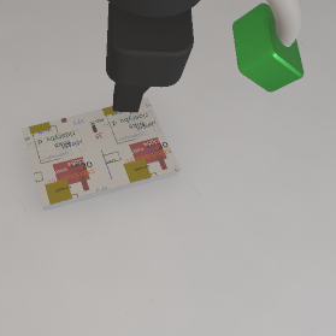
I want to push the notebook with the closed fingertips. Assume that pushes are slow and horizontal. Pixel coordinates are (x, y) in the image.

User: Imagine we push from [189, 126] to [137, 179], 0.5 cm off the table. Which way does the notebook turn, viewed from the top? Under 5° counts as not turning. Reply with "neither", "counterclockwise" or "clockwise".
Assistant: clockwise
